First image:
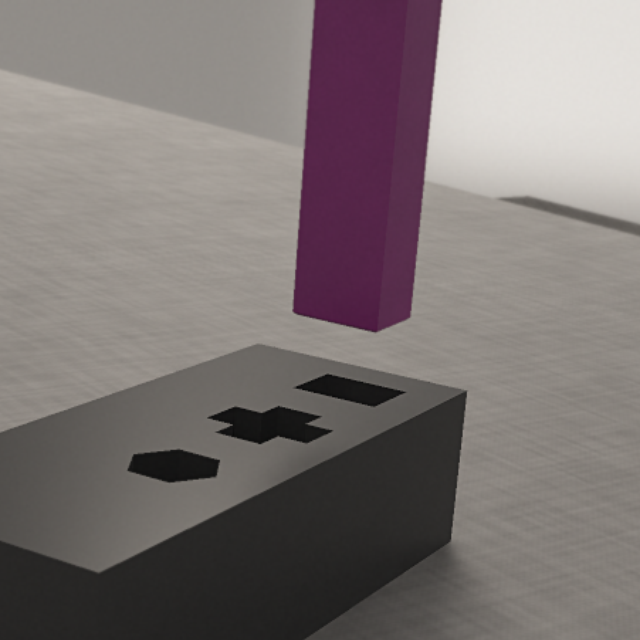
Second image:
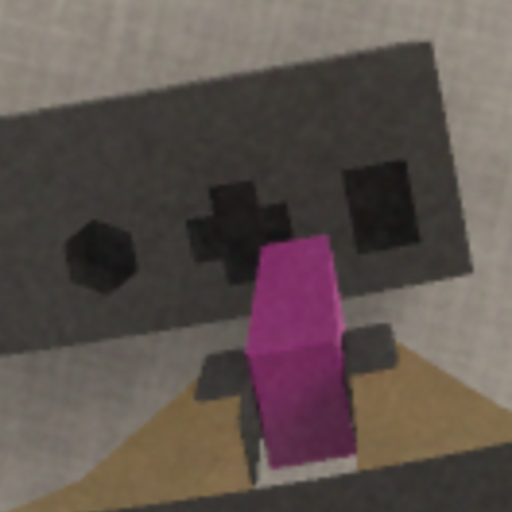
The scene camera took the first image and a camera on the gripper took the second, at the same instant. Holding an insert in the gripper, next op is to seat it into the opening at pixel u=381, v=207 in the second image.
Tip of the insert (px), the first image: (351,317)
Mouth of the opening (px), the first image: (350,389)
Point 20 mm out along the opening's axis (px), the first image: (359,268)
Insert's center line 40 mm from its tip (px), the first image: (375,37)
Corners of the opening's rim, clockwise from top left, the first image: (292,387), (327,373), (406,392), (374,407)
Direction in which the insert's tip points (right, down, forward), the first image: [-0.08, 0.92, 0.38]
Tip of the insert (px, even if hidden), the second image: (303,282)
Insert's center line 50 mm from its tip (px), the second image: (303,367)
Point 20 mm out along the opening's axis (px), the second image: (390,224)
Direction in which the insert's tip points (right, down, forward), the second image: [0.00, 0.00, 1.00]
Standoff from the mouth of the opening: 16.2 mm
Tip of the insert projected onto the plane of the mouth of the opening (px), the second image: (301,265)
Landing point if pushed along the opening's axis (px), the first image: (343,420)
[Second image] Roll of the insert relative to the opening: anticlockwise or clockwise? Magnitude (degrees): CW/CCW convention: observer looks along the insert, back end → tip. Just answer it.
0°
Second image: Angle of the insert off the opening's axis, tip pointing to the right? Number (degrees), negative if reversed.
1
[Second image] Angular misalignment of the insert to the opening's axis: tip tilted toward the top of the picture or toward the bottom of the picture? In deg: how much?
Up, 1°
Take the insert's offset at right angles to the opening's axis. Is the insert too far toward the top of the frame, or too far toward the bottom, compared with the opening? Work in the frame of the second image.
Too far toward the bottom
